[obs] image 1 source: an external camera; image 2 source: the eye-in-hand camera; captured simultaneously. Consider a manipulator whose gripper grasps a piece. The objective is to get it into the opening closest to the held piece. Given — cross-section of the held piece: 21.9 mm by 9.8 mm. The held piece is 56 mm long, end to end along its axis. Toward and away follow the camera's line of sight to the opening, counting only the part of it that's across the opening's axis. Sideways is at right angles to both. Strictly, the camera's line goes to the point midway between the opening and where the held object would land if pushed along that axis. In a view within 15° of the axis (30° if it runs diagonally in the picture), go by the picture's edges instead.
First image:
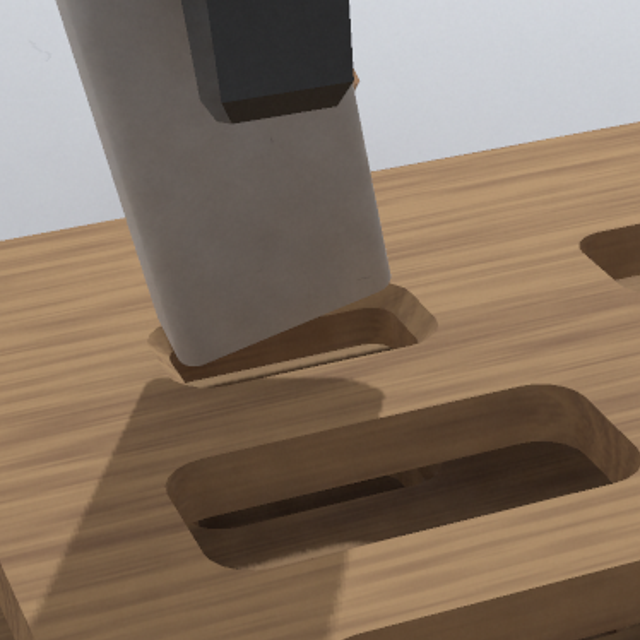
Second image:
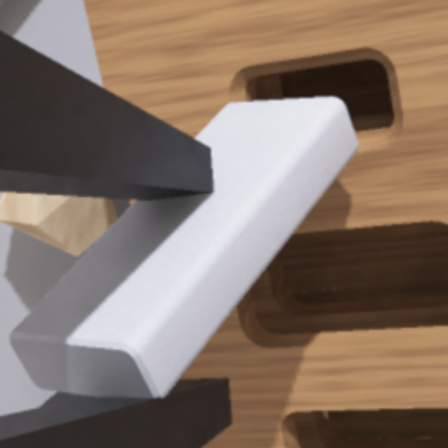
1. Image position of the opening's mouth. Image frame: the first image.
(293, 332)
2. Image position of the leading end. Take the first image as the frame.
(274, 297)
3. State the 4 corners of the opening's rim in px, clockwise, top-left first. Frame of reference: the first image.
(160, 332), (383, 286), (426, 332), (195, 382)
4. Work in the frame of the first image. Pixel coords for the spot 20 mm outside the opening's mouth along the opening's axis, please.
(281, 143)
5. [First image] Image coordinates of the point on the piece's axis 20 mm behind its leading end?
(236, 152)
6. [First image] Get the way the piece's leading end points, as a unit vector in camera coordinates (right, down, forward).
[0.10, 0.65, 0.75]
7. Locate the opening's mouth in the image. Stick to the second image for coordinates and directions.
(313, 107)
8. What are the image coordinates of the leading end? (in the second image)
(291, 126)
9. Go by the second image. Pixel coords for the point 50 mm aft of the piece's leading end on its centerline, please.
(106, 340)
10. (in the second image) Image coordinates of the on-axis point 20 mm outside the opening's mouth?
(267, 134)
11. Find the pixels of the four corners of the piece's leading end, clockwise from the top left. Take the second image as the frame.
(227, 104), (341, 98), (358, 148), (246, 151)
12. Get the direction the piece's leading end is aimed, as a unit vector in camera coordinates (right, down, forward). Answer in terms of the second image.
[0.48, -0.62, 0.61]
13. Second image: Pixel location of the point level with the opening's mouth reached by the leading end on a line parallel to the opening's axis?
(302, 119)
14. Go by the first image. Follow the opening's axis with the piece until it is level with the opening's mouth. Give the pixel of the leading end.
(277, 343)
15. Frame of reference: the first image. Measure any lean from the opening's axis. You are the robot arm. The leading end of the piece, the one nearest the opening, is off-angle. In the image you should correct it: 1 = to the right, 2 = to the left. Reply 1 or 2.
2
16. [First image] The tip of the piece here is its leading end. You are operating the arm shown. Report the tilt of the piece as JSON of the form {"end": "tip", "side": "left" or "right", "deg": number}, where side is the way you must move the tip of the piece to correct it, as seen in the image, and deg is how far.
{"end": "tip", "side": "left", "deg": 7.0}
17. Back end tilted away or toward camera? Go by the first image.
toward
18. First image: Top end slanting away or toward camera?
toward
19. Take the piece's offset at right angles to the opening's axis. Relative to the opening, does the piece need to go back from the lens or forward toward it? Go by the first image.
Back from the lens, 2.2 mm.
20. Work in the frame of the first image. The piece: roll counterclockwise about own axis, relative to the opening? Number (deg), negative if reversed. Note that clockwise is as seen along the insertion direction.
0.0
